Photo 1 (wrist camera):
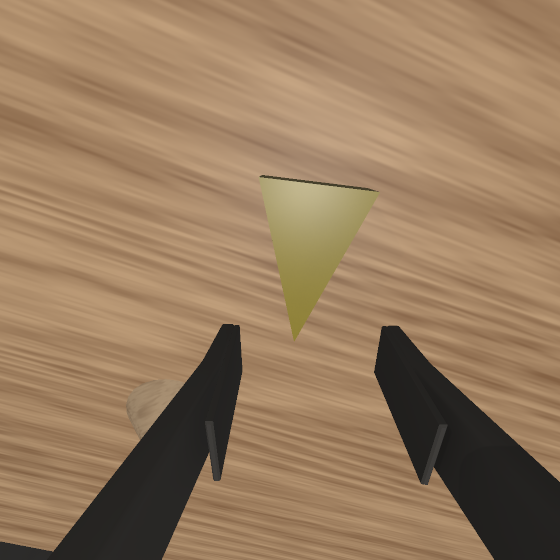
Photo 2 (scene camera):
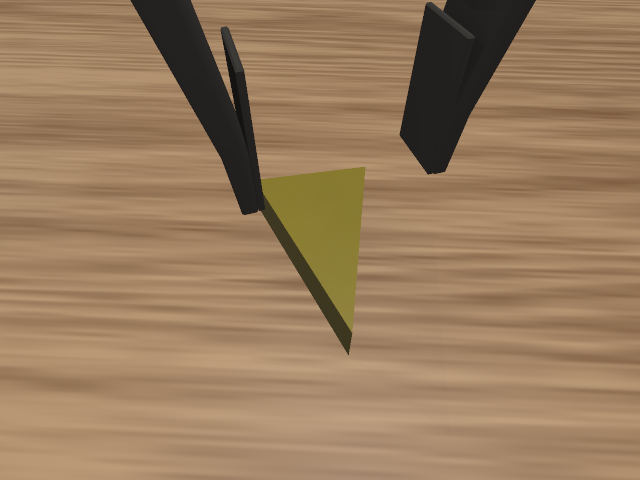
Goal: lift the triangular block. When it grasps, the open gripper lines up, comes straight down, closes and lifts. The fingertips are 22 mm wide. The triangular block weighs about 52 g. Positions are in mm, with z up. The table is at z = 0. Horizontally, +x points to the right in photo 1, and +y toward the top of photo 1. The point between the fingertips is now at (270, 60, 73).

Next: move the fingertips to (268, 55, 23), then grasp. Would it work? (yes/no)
no

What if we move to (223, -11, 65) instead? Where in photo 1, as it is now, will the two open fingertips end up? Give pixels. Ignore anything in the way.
(159, 450) and (261, 452)

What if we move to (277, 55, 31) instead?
(266, 307) and (365, 308)

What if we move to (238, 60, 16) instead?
(200, 287) and (292, 288)

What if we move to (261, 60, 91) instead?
(205, 381) and (365, 383)

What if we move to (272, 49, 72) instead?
(249, 368) and (378, 370)
